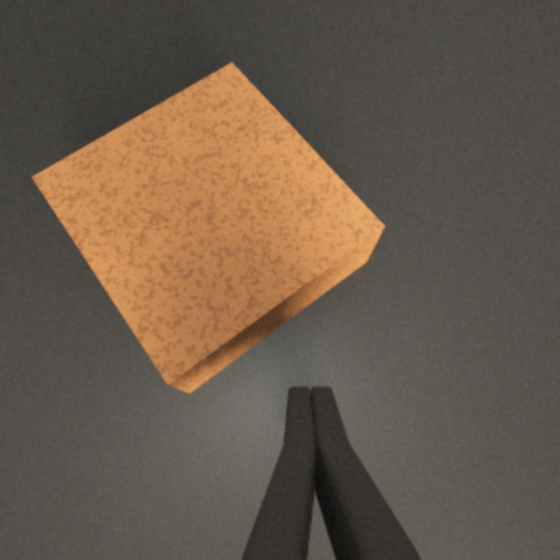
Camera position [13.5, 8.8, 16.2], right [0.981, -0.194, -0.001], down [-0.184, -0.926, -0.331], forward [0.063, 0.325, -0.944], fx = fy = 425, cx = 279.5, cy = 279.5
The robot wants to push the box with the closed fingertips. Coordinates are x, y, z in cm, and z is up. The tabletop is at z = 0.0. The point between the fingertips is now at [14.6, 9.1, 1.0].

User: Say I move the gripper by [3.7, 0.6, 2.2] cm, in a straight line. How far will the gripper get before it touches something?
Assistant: All the way

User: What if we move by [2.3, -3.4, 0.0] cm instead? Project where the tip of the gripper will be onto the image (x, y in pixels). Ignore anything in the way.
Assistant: [402, 508]

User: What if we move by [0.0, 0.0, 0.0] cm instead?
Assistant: [309, 413]
